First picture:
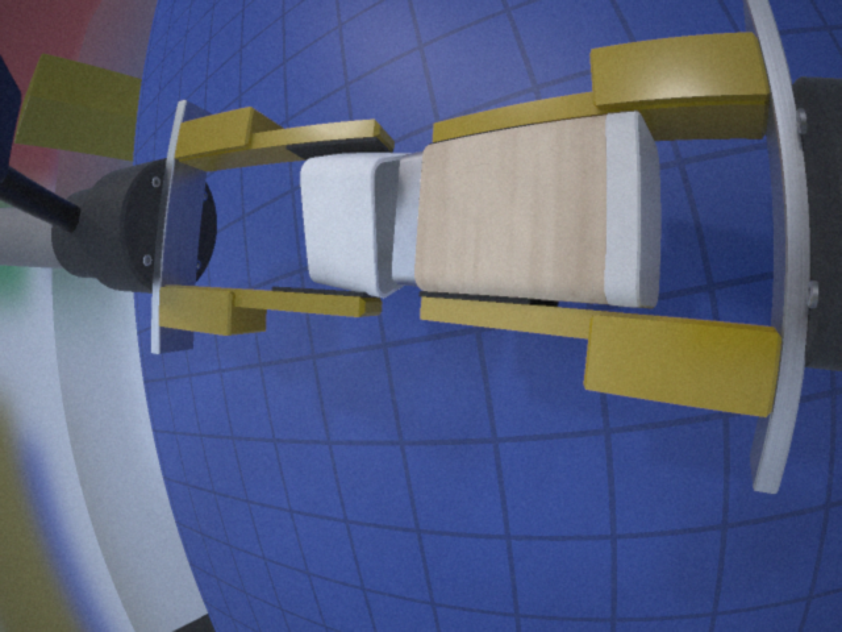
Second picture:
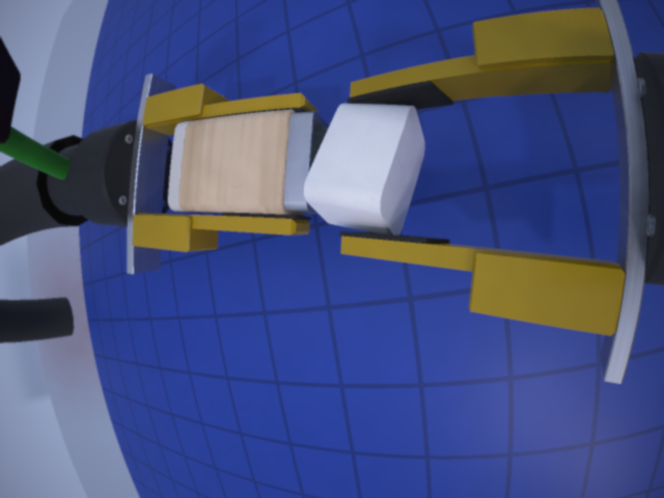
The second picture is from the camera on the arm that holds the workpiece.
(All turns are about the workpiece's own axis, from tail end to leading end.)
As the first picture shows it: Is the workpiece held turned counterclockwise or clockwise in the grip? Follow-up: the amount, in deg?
22° counterclockwise
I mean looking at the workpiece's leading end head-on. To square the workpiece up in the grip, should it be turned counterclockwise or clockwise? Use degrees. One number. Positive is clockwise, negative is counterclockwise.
+22
